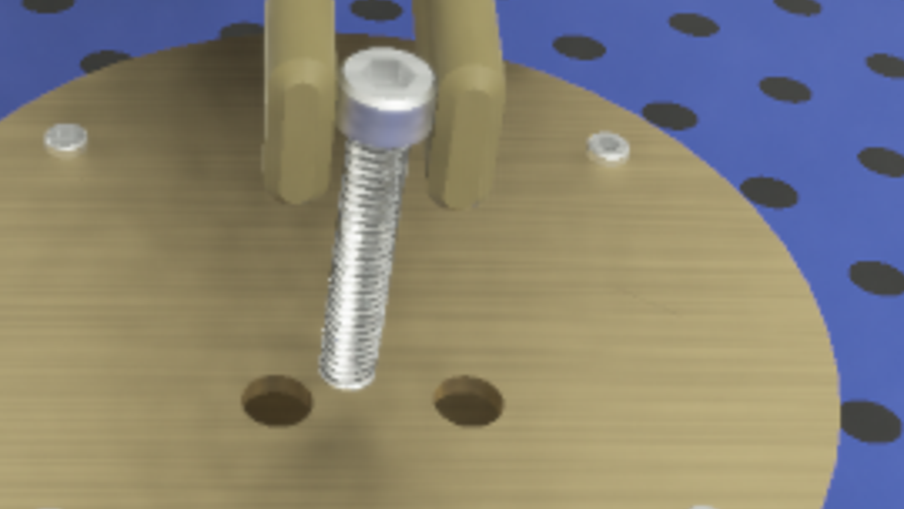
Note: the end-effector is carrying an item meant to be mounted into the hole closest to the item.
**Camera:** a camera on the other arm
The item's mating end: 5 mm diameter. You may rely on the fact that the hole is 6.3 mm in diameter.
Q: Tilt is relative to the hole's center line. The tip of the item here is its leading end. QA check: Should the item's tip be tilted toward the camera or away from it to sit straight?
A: The tip should be tilted 2° away from the camera.
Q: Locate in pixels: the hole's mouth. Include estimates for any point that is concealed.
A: (277, 400)
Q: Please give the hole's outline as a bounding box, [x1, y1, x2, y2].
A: [241, 375, 313, 427]
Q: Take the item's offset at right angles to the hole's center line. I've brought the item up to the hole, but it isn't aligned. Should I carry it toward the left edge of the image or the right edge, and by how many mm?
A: The left edge, 5.8 mm
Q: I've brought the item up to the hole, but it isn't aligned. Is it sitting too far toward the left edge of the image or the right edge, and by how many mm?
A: The right edge, 5.8 mm
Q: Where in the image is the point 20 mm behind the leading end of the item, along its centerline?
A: (372, 190)
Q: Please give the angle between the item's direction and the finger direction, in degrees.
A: 87
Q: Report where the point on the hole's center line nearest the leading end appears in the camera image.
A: (280, 365)
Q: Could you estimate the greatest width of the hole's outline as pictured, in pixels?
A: 72
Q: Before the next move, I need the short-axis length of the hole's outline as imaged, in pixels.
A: 52
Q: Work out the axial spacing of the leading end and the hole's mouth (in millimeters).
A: 4.5
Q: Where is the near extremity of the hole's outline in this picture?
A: (274, 427)
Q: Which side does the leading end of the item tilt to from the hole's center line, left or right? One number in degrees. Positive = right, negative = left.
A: -1
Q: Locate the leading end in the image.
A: (346, 371)
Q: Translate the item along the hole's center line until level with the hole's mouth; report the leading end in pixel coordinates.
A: (342, 407)
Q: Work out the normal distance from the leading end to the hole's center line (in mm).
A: 5.8
